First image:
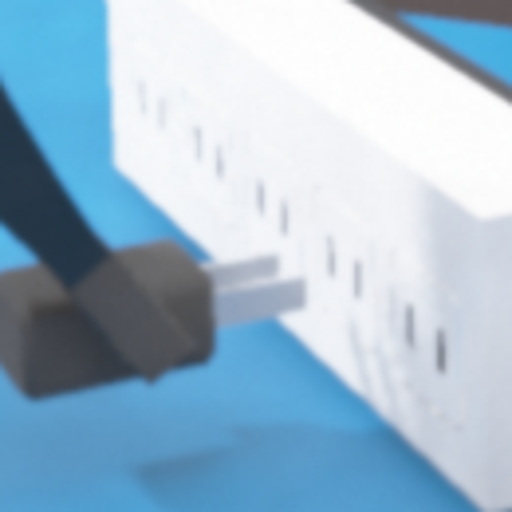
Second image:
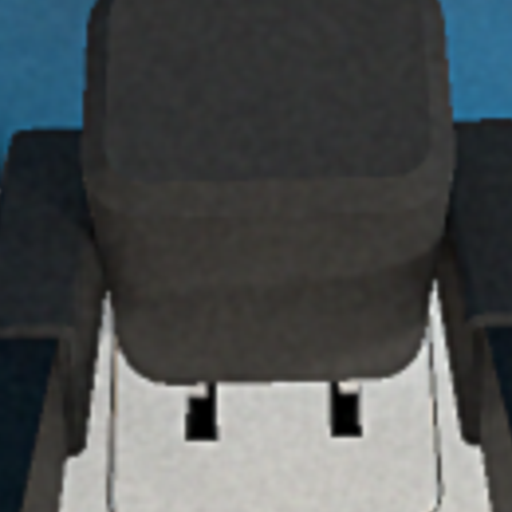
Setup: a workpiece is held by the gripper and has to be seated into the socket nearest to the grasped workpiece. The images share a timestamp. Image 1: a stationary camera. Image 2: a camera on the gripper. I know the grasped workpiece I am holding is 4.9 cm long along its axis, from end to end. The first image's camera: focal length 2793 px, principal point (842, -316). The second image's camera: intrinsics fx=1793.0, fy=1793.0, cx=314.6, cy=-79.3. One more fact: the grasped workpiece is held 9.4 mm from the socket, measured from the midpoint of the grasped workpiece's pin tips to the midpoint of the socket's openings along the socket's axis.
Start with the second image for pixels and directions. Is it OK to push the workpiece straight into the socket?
Yes. It's lined up and straight, so guide it straight in.
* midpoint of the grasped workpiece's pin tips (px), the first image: (292, 279)
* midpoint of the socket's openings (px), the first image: (344, 268)
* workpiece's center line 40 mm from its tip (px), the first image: (63, 325)
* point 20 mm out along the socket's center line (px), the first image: (234, 291)
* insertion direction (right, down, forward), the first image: [0.86, -0.08, 0.51]
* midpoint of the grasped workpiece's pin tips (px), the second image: (272, 359)
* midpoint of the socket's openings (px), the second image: (273, 397)
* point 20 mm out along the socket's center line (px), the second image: (271, 312)
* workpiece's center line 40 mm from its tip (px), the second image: (268, 144)
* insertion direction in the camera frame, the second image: [-0.01, 0.56, 0.83]
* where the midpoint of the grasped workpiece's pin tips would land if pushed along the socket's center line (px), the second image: (273, 397)
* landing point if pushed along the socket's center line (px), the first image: (344, 268)

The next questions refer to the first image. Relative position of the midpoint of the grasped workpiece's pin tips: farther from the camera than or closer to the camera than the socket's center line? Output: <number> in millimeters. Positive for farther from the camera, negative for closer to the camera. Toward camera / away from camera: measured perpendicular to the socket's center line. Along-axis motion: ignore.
0.0
